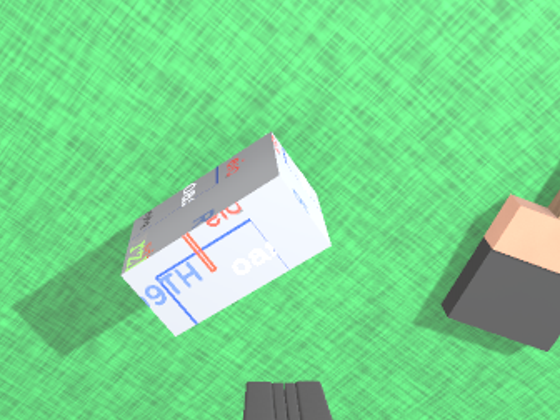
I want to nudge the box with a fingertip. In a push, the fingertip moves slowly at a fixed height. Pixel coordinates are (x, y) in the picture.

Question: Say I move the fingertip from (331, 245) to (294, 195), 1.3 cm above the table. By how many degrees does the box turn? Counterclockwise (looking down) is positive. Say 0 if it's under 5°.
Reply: 22
